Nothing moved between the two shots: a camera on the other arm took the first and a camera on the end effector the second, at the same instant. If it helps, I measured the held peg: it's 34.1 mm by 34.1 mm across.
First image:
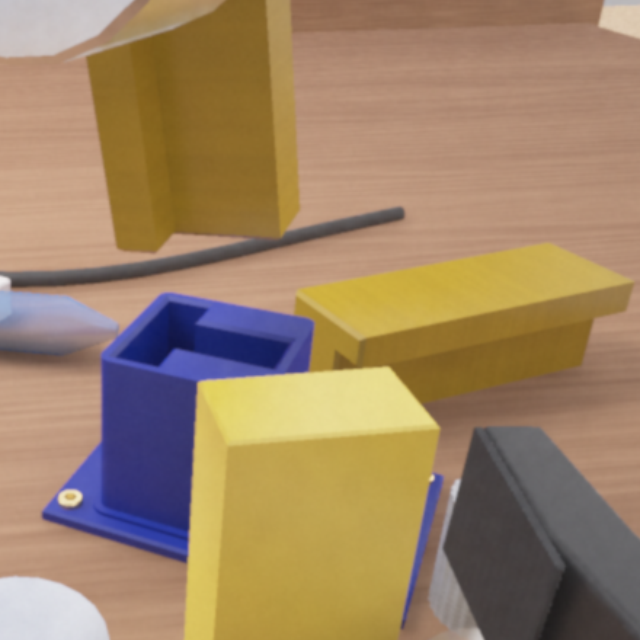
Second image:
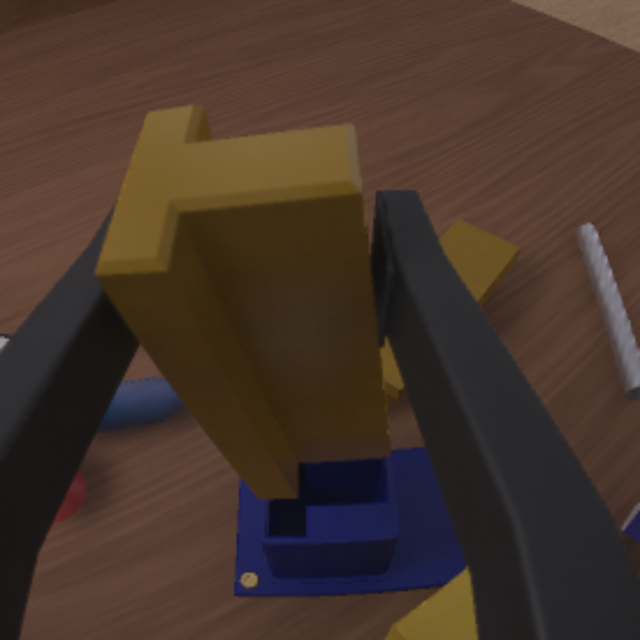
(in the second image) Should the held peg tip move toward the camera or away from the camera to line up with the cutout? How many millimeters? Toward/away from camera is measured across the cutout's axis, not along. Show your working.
The second image: tip at x=325, y=439, cutout at x=326, y=481
The first image: tip at x=217, y=224, cutout at x=210, y=338
Let g be the gap along the axis, d the offset away from the second image's camera, and s the offset to the right in the second image
s ≈ -0.1 mm
In the second image it looks 11.8 mm out along the axis: 0.41 g + 0.91 d = 11.8
In the first image it looks 25.6 mm out along the axis: 0.89 g + 0.44 d - 0.14 s = 25.6
Solving: g = 28.7 mm, d = 0.0 mm
So: 0.0 mm

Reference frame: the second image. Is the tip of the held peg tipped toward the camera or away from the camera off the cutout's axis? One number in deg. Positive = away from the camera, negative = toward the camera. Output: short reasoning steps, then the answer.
Tip at x=325, y=439
50 mm back along its center line: x=292, y=346
If it were straight, that would be at x=321, y=323
The difference has a component of 20.9 px toward the camera
At about 3.87 px/mm, that's 20.9 / 3.87 = 5.4 mm
Its tail end leans asin(5.4 / 50) = 6° that way, so its tip points away from the camera
So: 6

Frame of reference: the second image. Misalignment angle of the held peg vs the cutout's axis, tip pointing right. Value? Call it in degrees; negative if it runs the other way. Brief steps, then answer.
Tip at x=325, y=439
50 mm back along its center line: x=292, y=346
If it were straight, that would be at x=321, y=323
The difference has a component of 28.8 px left
At about 5.02 px/mm, that's 28.8 / 5.02 = 5.7 mm
Its tail end leans asin(5.7 / 50) = 7° that way, so its tip points right
So: 7
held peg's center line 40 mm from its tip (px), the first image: x=199, y=45
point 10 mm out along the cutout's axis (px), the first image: x=212, y=300
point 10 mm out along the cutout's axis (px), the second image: x=326, y=468
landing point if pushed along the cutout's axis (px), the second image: x=326, y=481
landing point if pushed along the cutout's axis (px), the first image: x=210, y=338

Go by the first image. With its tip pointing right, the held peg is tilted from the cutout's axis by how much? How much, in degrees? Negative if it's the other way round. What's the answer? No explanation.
8
